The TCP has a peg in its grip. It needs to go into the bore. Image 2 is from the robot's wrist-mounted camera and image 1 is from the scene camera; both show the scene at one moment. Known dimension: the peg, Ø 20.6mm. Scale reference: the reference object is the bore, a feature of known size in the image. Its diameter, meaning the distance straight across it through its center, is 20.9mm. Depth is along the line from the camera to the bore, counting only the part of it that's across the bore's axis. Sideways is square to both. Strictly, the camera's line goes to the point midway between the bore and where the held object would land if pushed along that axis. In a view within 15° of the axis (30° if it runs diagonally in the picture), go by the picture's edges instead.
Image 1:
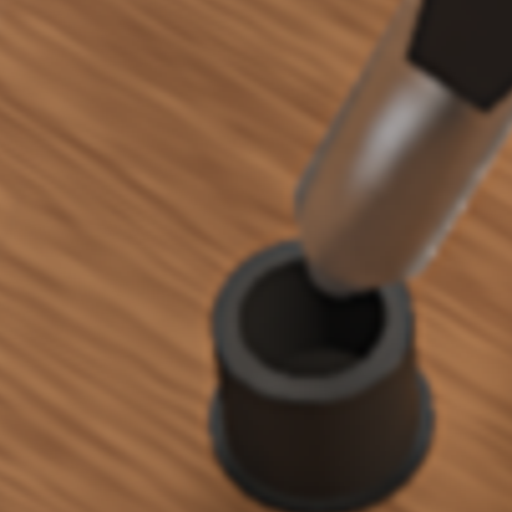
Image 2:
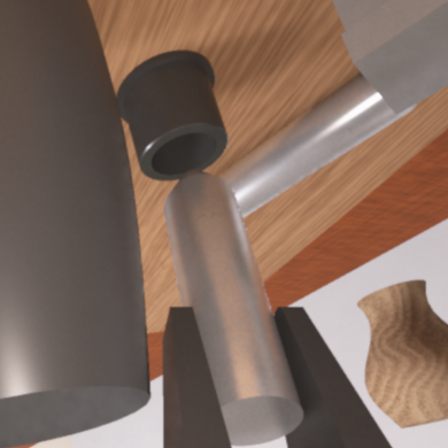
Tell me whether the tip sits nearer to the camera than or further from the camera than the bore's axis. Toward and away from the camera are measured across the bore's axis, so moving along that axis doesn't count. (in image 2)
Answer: Nearer
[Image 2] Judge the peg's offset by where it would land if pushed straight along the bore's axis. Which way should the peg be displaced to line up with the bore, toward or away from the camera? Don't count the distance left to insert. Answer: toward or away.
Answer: away
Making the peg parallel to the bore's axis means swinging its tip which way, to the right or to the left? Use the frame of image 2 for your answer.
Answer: Left
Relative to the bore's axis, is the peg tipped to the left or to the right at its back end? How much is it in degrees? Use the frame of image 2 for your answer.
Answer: Left, 2 deg
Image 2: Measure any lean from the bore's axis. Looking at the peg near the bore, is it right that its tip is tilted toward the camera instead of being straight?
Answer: No
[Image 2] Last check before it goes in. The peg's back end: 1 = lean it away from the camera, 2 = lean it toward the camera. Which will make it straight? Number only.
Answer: 1
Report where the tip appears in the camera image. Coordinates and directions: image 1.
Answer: [334, 271]
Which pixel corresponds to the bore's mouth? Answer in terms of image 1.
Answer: [312, 317]
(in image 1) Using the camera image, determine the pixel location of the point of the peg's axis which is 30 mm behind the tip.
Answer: [411, 142]
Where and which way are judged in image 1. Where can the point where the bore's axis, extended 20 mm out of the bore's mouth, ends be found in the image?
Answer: [304, 229]
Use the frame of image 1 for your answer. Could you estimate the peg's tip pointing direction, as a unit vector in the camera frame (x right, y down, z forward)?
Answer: [-0.38, 0.51, 0.77]
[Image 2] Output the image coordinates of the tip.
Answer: [193, 179]
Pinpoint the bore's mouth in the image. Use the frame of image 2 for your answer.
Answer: [183, 154]
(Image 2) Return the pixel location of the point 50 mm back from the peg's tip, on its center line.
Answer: [222, 300]
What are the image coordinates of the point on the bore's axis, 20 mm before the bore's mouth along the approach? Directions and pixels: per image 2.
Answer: [200, 209]
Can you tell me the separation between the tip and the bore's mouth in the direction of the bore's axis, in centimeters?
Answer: 1.15 cm
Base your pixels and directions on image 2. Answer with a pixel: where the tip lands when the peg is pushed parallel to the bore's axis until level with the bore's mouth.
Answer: [183, 148]
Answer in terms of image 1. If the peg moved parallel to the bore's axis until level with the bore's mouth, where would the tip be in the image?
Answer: [338, 321]
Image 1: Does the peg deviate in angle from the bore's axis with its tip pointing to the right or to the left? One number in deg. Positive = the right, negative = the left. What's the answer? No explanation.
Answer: -23
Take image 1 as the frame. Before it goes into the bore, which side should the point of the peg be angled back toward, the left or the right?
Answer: It should be angled back toward the right.
